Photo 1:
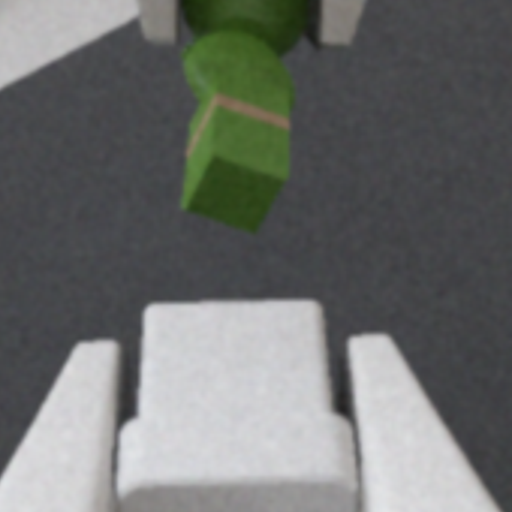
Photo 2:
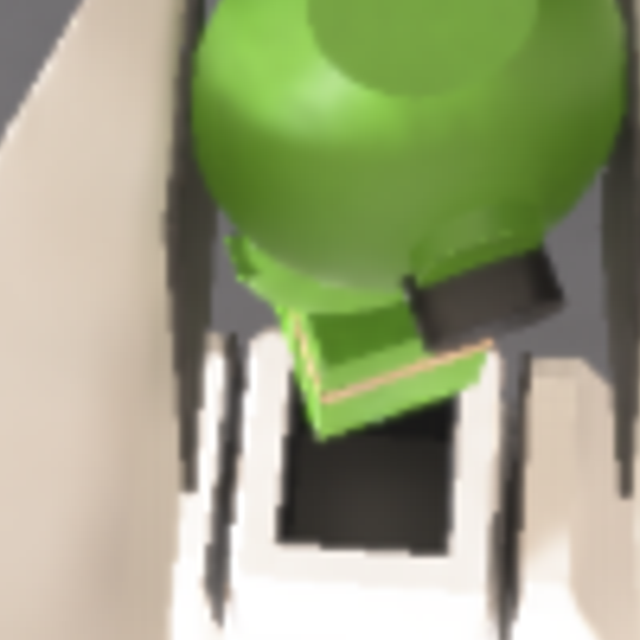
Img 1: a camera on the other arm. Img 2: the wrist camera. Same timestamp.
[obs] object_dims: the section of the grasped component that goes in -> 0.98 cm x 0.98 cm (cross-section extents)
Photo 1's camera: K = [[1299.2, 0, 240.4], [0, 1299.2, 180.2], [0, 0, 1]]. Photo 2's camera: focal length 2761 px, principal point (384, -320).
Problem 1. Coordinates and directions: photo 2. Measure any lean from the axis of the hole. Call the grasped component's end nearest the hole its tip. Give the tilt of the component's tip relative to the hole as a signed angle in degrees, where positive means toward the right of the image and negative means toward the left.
-3°

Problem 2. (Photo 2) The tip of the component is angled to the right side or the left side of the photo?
It is angled to the left side.

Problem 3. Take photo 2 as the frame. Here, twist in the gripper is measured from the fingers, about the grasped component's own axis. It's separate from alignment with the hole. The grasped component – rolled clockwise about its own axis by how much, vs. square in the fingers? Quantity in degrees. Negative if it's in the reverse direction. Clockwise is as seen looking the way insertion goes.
-20

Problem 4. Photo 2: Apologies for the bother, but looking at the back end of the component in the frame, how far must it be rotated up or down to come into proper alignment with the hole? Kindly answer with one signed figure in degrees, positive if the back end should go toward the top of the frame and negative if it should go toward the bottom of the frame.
+3°

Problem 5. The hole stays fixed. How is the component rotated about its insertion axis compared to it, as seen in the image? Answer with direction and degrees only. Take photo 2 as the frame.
counterclockwise 23 degrees
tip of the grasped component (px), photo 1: (234, 195)
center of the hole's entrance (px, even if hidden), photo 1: (234, 364)
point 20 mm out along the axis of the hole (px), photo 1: (232, 240)
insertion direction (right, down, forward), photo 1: [0.02, 0.59, -0.81]
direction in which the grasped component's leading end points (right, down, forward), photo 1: [-0.03, 0.63, -0.78]
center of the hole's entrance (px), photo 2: (368, 461)
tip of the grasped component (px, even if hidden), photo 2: (370, 333)
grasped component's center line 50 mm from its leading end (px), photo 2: (414, 54)
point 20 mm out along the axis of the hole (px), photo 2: (365, 382)
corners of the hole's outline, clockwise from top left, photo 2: (293, 374), (456, 385), (446, 552), (279, 540)
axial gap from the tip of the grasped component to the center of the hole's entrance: 29 mm
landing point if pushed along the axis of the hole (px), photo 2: (375, 455)
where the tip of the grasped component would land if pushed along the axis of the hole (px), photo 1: (238, 367)
